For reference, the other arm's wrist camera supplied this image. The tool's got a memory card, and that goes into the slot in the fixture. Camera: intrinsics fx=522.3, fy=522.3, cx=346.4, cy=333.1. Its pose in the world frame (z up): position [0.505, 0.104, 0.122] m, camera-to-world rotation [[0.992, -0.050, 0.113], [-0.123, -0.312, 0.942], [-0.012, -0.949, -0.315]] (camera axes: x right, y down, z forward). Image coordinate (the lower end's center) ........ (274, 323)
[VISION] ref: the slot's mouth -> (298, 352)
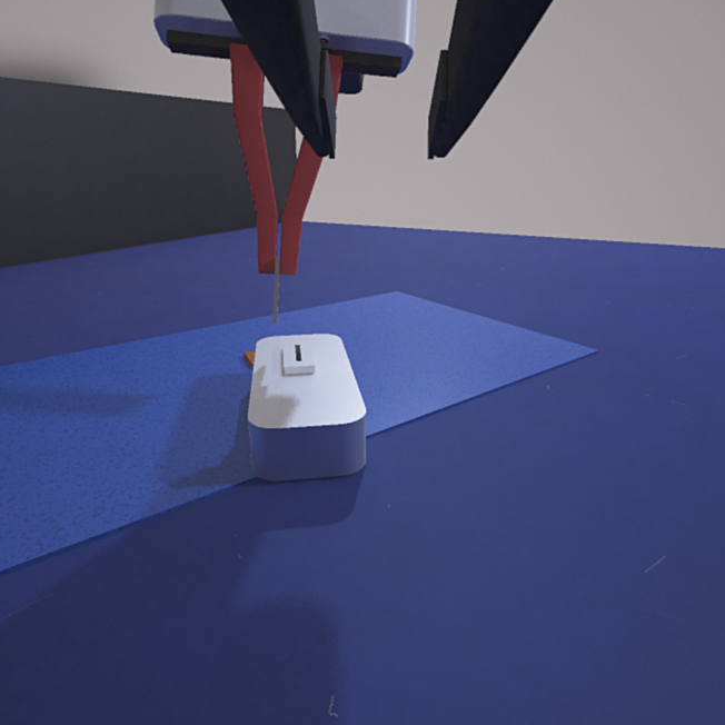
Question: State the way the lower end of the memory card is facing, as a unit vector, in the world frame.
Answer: [-0.10, -0.30, -0.95]
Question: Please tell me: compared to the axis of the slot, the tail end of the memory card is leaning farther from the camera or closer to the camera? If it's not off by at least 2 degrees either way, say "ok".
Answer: farther
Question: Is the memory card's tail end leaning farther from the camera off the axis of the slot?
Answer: yes
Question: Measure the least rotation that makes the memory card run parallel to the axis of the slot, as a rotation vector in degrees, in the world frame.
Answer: [17, -6, 0]
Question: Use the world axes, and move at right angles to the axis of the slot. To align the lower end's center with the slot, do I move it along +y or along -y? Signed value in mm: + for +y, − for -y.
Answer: 0.1
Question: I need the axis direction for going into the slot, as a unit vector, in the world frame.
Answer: [0.00, 0.00, -1.00]
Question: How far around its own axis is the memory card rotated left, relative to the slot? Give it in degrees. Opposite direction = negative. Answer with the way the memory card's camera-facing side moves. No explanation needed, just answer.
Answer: 0
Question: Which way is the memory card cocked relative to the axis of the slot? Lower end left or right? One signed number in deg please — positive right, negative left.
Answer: -6
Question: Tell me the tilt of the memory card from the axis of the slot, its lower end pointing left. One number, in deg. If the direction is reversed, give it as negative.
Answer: 6
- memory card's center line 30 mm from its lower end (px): (277, 264)
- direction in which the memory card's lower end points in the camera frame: [-0.05, 1.00, 0.01]
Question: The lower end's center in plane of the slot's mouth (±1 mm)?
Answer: no
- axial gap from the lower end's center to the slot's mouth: 16.3 mm
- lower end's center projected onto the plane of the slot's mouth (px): (276, 353)
